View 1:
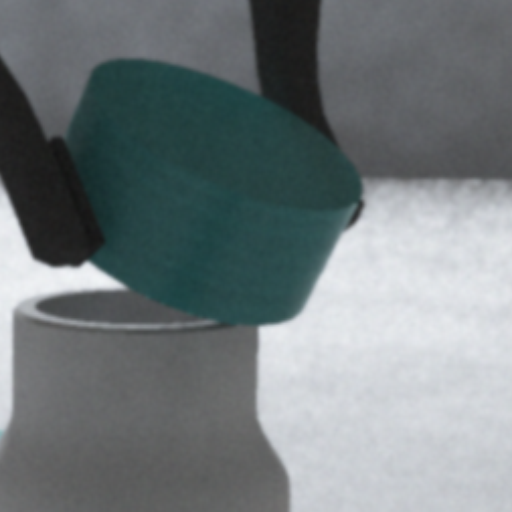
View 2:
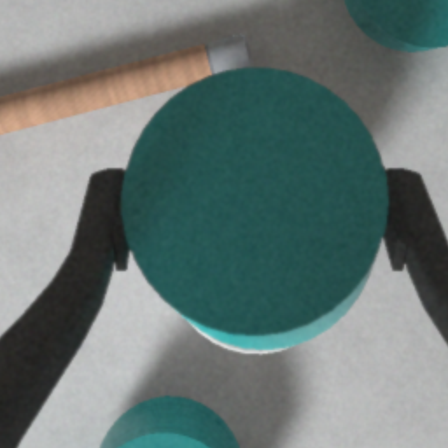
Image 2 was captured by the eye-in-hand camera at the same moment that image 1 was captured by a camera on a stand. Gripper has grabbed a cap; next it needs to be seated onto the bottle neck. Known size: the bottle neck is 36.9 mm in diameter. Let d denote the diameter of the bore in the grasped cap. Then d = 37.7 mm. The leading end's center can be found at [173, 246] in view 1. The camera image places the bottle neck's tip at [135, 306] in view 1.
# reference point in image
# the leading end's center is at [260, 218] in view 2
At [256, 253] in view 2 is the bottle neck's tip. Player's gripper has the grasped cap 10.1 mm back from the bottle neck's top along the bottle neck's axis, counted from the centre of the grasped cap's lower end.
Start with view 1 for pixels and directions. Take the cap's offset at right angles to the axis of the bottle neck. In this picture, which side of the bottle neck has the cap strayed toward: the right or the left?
It has strayed toward the right.
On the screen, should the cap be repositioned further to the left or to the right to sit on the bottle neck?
It should be repositioned further to the left.
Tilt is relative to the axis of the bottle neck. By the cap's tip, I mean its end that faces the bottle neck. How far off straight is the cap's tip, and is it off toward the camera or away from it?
16°, away from the camera
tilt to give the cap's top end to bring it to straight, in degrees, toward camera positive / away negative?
-16°
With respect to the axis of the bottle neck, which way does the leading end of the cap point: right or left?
left
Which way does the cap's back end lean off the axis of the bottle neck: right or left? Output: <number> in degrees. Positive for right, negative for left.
22
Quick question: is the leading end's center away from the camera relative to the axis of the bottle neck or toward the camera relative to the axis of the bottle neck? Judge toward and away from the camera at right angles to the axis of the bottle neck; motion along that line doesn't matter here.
toward
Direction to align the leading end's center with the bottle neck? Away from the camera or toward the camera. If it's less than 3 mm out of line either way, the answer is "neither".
away
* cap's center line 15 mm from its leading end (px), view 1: [215, 157]
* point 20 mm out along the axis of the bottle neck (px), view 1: [137, 172]
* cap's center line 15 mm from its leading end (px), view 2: [253, 192]
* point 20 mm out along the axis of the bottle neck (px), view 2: [263, 285]
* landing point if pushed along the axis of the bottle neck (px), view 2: [257, 207]
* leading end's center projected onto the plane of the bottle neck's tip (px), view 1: [172, 314]
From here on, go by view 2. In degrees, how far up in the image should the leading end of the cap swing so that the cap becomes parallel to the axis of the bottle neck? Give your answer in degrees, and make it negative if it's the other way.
26
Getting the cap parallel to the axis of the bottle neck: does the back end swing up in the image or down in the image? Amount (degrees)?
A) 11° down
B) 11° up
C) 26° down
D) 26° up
C
